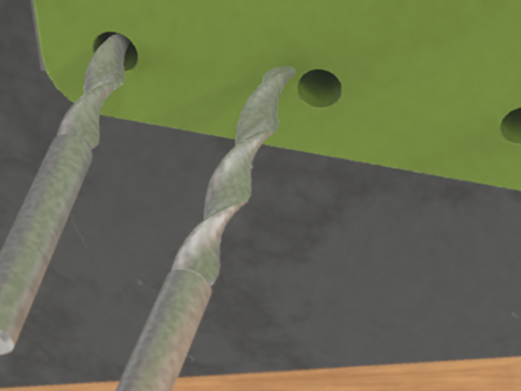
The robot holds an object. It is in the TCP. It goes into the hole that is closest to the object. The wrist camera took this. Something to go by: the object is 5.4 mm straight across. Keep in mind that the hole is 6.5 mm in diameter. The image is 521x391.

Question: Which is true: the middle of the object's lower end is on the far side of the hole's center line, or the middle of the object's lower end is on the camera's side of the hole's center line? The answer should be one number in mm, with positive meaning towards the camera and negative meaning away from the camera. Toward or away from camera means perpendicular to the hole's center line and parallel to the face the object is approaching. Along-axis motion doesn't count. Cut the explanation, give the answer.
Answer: +3
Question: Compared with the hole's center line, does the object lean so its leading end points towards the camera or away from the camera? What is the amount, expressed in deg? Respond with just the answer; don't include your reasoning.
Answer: 2 degrees towards
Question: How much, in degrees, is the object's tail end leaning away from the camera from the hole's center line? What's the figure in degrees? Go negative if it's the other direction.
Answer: +2
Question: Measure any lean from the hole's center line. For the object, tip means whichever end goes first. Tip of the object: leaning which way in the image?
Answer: Right
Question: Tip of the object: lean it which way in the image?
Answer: Left
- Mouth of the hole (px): (319, 89)
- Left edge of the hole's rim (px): (297, 84)
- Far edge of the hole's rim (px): (315, 107)
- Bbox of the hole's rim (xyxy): [297, 70, 341, 108]
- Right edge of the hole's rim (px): (341, 94)
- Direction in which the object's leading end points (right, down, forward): [0.26, -0.80, 0.54]
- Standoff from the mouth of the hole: 2 mm
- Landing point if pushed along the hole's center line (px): (281, 64)
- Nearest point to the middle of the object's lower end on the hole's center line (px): (317, 100)
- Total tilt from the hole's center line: 7 degrees
